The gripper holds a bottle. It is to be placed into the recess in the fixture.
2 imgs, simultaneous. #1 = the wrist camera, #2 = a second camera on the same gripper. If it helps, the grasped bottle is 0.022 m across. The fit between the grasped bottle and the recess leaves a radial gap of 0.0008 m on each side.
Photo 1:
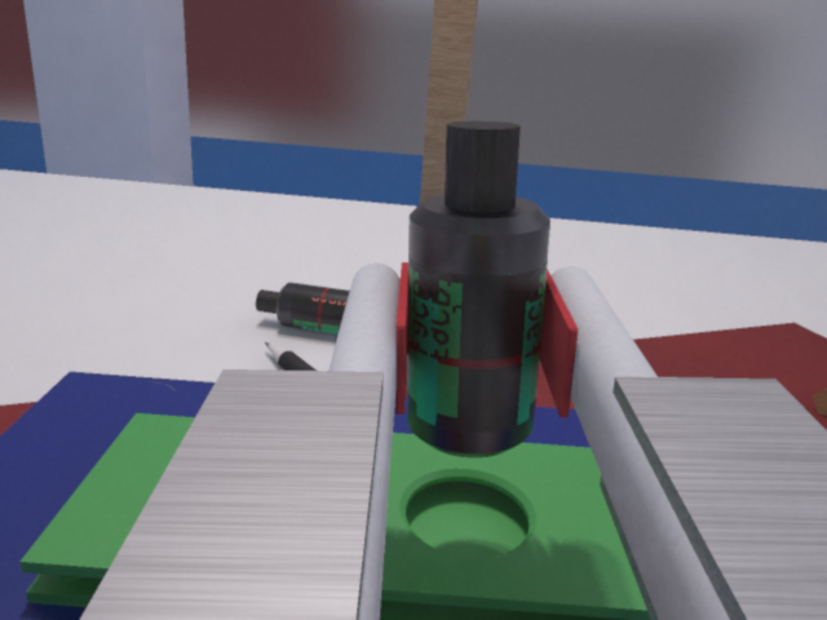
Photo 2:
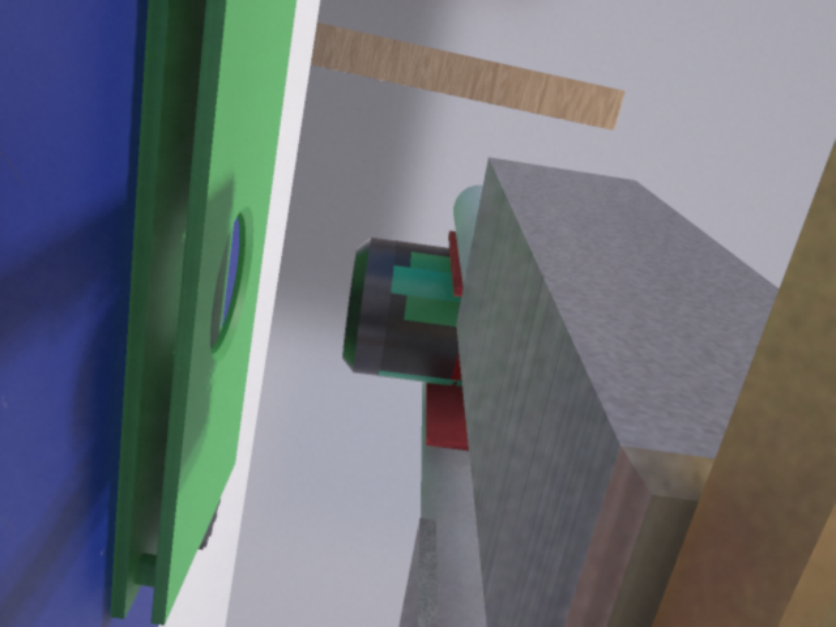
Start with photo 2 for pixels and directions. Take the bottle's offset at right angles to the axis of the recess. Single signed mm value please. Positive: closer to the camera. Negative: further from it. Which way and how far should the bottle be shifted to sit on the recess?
-3
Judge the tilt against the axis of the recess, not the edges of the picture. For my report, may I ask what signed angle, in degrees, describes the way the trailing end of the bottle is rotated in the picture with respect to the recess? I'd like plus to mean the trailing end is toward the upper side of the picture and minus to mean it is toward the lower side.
+3°
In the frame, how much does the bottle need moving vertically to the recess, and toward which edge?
1 mm, toward the bottom edge
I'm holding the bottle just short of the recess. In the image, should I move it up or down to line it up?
down
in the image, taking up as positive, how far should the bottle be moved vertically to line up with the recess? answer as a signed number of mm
-1 mm
